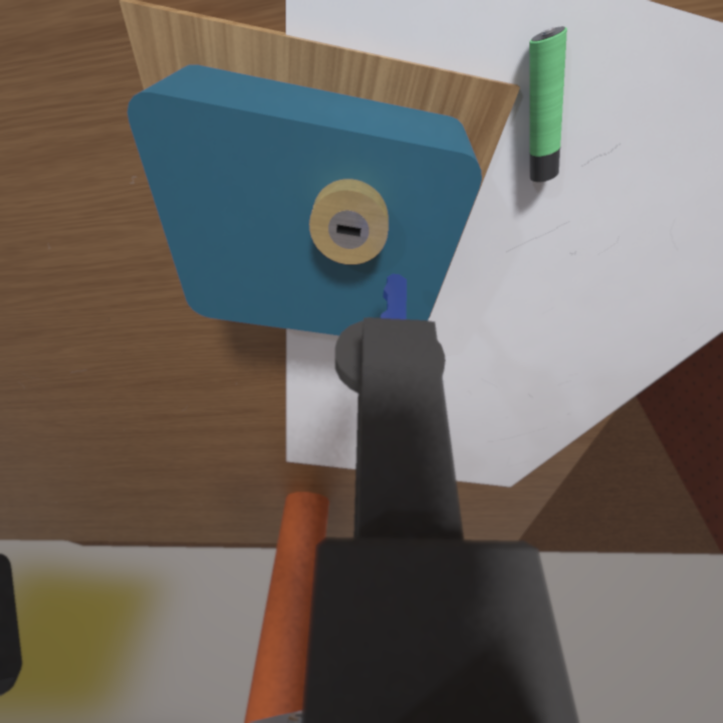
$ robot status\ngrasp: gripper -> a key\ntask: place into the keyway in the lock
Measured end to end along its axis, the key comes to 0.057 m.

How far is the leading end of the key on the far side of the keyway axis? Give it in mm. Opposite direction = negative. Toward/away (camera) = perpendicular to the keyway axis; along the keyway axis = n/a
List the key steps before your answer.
Tip at x=395, y=277, keyway at x=348, y=230
Gap along the axis ≈ 6.9 mm
Pushed straight in, it lands at x=395, y=266
Its miss has a component of 32.5 px further from the camera
Scale that way ≈ 2.58 px/mm
Offset = 32.5 / 2.58 = 12.6 mm
=> 12.6
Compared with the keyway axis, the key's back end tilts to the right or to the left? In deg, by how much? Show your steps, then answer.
Tip at x=395, y=277
20 mm back along its center line: x=393, y=308
If it were straight, that would be at x=395, y=316
The difference has a component of 3.8 px to the left
At about 3.23 px/mm, that's 3.8 / 3.23 = 1.2 mm
Its back end leans asin(1.2 / 20) = 3° that way, so its tip points to the right
=> 3° left
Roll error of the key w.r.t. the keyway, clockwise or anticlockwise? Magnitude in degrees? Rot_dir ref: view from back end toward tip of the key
5° anticlockwise
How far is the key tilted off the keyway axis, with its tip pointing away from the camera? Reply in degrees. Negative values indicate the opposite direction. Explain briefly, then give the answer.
If it were straight, the key would be seen about 36° from end-on
It's seen about 27° from end-on
Its back end leans 36 - 27 = 9° nearer to the camera, so its tip points further from the camera
=> 9
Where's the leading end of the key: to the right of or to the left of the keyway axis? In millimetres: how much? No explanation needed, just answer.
16.9 mm right
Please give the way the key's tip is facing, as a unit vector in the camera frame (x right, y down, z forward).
[0.09, -0.66, 0.74]
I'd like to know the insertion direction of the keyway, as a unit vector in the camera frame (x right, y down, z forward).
[0.04, -0.77, 0.64]
